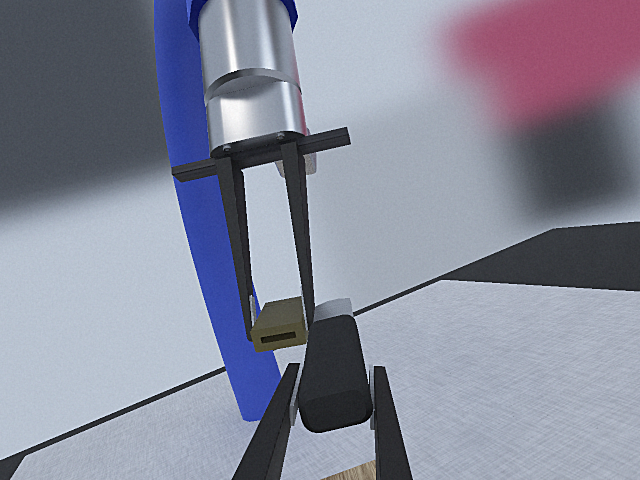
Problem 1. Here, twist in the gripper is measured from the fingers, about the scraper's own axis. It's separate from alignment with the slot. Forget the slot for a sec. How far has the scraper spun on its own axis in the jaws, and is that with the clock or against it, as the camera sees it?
15 degrees against the clock
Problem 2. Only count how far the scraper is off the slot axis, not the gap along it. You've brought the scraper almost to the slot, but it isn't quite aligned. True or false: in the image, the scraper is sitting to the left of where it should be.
False
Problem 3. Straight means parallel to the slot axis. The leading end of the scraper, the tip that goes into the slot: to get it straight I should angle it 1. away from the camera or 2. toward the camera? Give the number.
2
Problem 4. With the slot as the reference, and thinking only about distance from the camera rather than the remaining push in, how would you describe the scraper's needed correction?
Further from the camera
